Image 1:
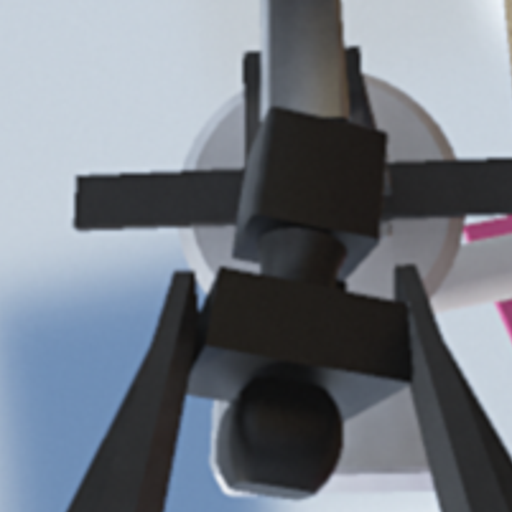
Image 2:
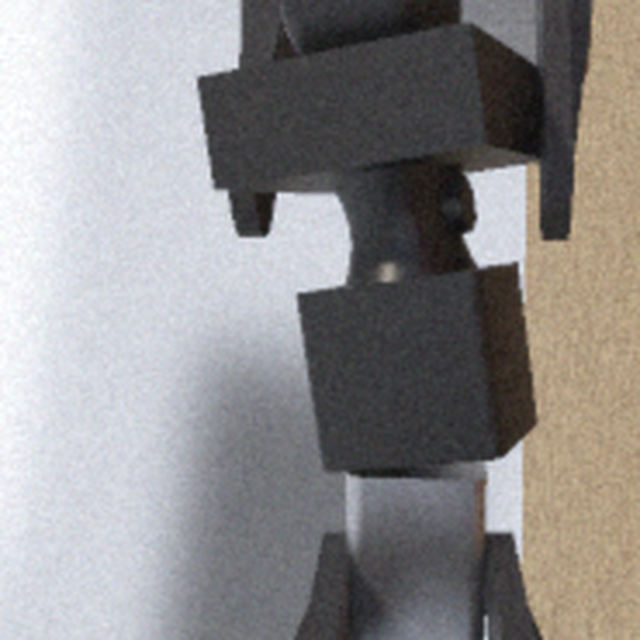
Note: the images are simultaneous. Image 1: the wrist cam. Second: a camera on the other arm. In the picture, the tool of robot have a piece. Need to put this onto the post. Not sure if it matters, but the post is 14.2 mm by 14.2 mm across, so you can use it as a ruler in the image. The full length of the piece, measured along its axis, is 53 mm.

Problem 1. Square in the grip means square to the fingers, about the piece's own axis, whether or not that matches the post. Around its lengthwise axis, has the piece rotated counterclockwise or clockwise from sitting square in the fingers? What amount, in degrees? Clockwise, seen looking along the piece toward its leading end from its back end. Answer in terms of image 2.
Clockwise, 14 degrees
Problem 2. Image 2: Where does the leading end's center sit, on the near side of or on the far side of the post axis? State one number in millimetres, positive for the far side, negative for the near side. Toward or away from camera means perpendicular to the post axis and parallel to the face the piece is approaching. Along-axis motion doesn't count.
0.8
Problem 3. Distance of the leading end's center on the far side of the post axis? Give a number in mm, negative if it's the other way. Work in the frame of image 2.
0.8
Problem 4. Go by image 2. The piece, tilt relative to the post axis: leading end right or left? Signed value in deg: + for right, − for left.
8
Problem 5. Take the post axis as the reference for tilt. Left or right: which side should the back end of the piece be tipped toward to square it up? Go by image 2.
Right
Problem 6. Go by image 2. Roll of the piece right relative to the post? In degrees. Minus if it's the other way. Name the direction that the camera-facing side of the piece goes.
-14
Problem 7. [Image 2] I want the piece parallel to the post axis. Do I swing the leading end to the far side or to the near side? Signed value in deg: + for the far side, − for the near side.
1
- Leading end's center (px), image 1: (315, 145)
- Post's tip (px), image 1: (305, 139)
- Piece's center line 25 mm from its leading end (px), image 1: (296, 290)
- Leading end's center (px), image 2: (435, 447)
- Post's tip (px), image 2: (420, 465)
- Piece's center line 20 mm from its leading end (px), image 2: (409, 262)
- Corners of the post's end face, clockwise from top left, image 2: (361, 451), (486, 454), (487, 480), (346, 477)
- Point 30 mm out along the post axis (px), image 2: (423, 180)
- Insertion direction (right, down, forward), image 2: [-0.01, 0.99, 0.13]
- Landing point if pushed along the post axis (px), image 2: (435, 463)
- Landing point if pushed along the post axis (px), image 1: (314, 136)
